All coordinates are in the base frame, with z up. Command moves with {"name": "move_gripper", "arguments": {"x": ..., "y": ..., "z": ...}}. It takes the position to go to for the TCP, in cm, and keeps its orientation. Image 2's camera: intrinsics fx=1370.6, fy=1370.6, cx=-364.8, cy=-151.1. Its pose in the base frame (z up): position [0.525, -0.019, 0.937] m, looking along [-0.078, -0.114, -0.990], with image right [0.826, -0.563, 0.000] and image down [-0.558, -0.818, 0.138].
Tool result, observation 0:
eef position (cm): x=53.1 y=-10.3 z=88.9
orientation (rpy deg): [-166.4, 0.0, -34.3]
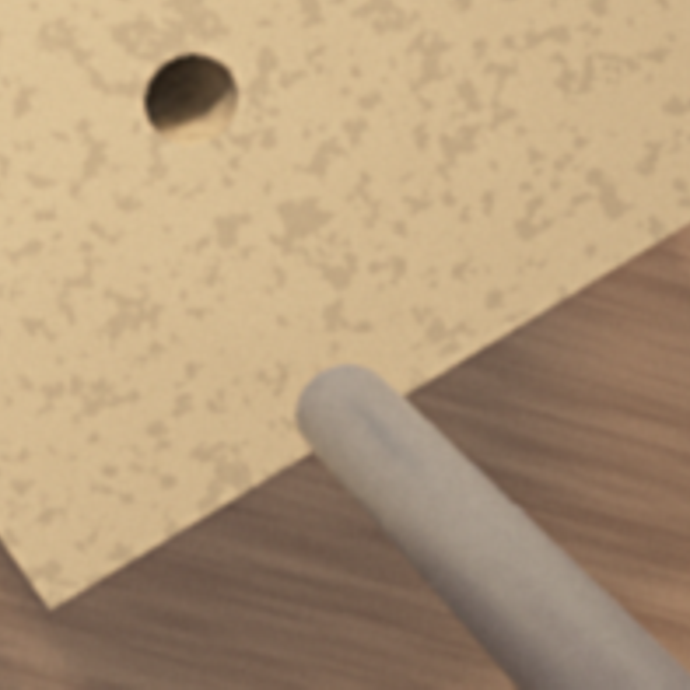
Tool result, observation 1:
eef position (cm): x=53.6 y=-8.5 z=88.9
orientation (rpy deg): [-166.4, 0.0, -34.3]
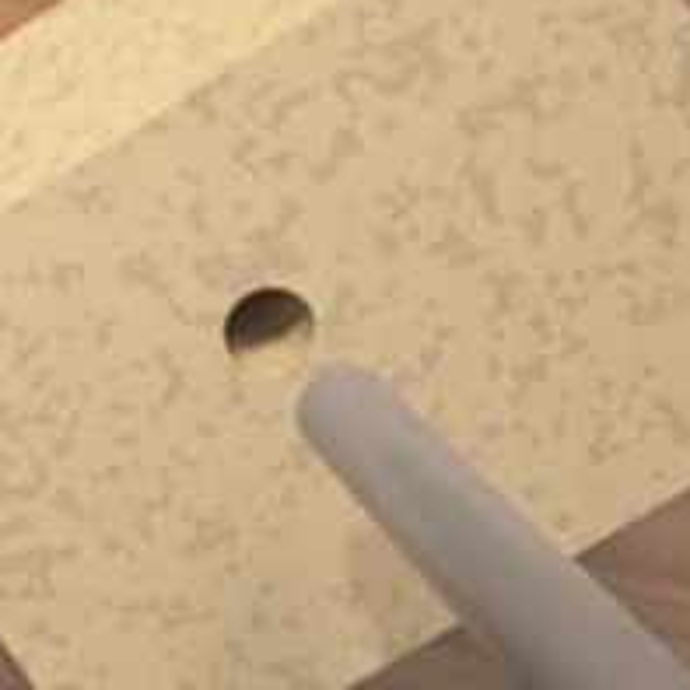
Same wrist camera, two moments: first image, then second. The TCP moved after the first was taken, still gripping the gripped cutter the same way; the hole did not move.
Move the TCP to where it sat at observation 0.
{"name": "move_gripper", "arguments": {"x": 53.1, "y": -10.3, "z": 88.9}}
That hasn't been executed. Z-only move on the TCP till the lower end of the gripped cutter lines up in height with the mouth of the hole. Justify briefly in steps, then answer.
Now at x=53.6 y=-8.5 z=88.9
Move by x=0.0 y=0.0 z=-1.0
x: 53.6 + 0.0 = 53.6
y: -8.5 + 0.0 = -8.5
z: 88.9 - 1.0 = 87.9
Final answer: {"name": "move_gripper", "arguments": {"x": 53.6, "y": -8.5, "z": 87.9}}
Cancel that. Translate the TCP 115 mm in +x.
{"name": "move_gripper", "arguments": {"x": 65.1, "y": -8.5, "z": 88.9}}
